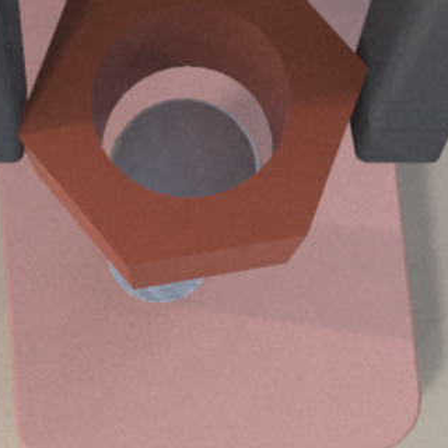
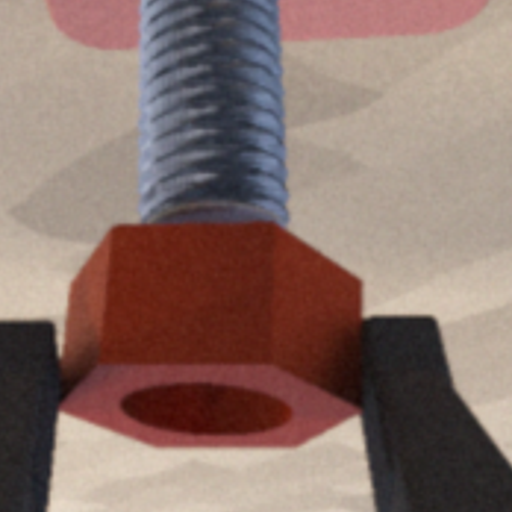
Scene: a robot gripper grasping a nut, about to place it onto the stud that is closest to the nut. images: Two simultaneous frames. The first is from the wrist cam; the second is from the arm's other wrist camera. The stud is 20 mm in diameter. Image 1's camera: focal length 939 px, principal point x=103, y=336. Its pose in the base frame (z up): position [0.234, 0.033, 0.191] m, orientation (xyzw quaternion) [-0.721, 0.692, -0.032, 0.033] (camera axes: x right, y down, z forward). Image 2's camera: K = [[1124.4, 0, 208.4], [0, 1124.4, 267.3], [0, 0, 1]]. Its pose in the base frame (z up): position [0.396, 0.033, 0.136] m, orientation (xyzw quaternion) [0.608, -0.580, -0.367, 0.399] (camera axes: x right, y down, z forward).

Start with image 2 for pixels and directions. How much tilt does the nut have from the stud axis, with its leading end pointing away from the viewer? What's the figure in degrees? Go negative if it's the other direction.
0

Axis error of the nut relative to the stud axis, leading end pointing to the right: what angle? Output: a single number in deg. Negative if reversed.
4

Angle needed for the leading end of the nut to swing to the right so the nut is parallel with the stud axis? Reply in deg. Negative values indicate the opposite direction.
-4

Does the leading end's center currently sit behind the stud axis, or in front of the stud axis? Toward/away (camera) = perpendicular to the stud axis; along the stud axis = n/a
In front
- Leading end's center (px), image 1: x=186, y=148
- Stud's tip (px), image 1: x=185, y=169
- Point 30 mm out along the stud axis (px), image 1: x=212, y=85
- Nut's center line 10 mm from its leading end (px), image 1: x=188, y=122
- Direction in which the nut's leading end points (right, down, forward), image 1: [0.07, 0.10, 0.99]
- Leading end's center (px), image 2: x=213, y=280
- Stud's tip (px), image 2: x=214, y=243
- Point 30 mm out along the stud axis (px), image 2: x=219, y=475
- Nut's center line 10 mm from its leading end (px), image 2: x=209, y=355
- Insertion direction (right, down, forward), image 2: [-0.02, -0.91, 0.41]
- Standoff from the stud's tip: 5.6 mm
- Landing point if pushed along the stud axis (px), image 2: x=212, y=240
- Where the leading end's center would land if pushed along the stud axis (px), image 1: x=182, y=161

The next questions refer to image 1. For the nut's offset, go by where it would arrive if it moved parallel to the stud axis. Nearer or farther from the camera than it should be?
farther

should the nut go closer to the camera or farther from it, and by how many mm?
closer to the camera, 1.0 mm
